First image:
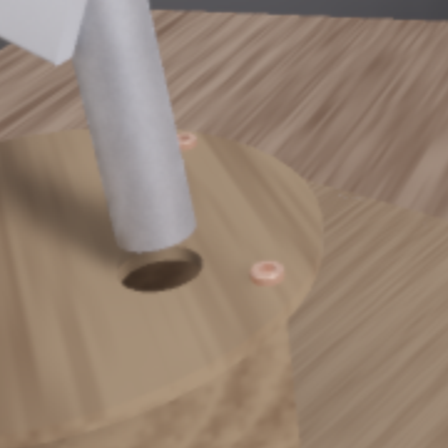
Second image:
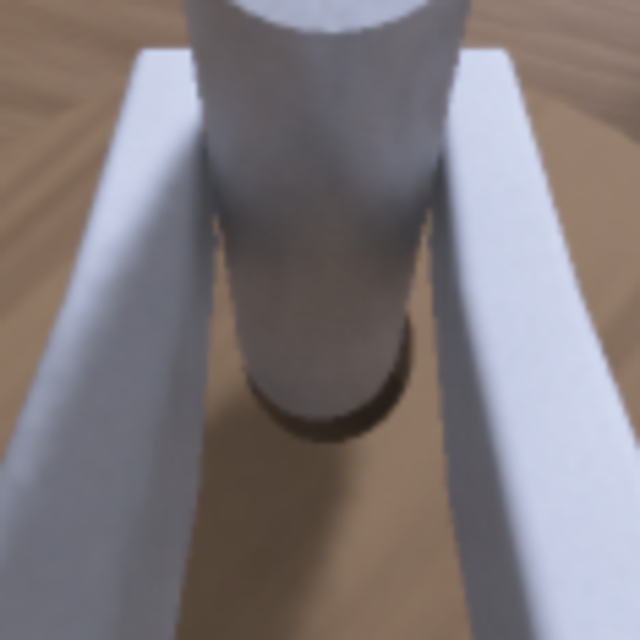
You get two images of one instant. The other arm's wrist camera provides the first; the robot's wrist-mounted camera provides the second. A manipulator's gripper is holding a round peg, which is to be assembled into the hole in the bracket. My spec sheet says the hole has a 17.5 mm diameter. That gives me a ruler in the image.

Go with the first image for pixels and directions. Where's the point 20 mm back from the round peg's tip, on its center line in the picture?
[135, 140]
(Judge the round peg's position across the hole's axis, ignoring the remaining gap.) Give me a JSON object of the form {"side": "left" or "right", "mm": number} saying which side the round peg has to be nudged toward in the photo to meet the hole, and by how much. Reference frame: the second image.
{"side": "right", "mm": 1.0}
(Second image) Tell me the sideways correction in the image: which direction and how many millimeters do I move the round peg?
Right, 1.0 mm
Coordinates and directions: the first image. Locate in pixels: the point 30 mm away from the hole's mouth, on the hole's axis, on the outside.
[139, 133]
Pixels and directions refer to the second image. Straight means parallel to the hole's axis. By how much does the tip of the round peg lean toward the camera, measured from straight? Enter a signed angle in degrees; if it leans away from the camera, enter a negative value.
-5.1°
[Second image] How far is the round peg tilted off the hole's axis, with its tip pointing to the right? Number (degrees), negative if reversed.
+0.2
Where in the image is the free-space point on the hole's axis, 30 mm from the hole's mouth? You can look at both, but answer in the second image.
[333, 236]
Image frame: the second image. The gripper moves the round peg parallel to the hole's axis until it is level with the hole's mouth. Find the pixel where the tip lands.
[318, 346]
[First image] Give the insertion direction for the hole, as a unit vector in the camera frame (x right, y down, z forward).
[0.09, 0.92, 0.37]
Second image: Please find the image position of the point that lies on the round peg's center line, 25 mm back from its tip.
[320, 256]
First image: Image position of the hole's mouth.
[160, 268]
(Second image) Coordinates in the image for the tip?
[319, 321]
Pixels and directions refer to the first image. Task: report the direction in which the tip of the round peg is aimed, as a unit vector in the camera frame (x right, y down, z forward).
[0.16, 0.93, 0.33]
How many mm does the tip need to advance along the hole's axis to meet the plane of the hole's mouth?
7.8 mm
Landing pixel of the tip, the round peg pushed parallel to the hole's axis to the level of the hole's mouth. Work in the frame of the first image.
[161, 265]
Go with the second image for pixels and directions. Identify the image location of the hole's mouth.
[327, 343]
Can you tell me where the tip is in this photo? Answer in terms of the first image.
[156, 232]
